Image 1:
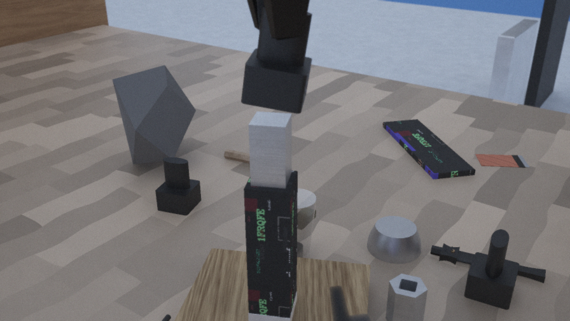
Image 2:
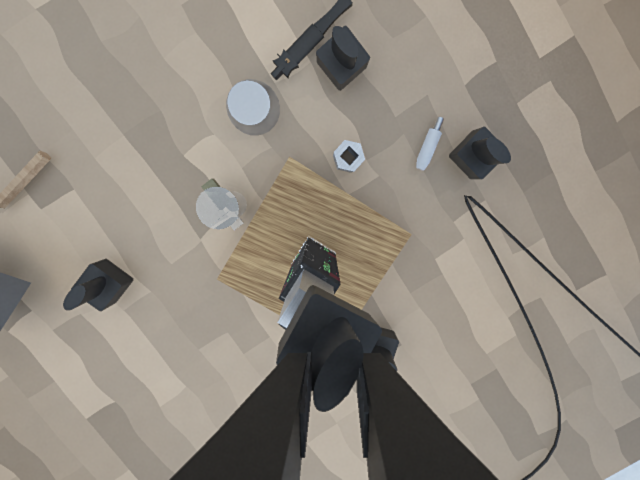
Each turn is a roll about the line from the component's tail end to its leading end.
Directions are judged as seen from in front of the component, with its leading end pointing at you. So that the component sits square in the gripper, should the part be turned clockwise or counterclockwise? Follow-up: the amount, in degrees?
29° clockwise
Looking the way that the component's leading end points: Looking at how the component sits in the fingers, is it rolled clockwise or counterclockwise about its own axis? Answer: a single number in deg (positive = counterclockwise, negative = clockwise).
-29
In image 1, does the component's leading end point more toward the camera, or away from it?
away
